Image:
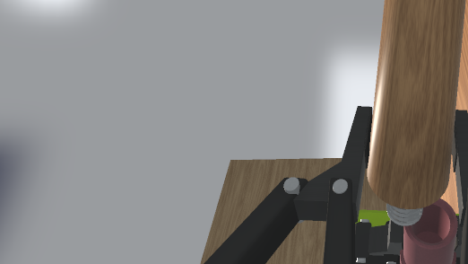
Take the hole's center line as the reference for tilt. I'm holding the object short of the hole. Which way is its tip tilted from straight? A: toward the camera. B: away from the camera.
A

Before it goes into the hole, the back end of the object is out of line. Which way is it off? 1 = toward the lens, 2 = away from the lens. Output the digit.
2

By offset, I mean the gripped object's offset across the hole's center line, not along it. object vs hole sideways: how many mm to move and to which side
11.4 mm, right

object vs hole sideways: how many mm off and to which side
11.4 mm, left

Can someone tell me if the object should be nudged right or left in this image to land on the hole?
It should be nudged right.

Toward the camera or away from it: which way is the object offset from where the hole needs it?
Away

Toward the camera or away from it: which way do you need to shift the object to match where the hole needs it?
Toward

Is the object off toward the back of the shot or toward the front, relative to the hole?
Toward the back

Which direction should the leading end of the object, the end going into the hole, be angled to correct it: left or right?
right

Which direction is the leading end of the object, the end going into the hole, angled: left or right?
left

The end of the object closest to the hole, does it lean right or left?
It leans left.
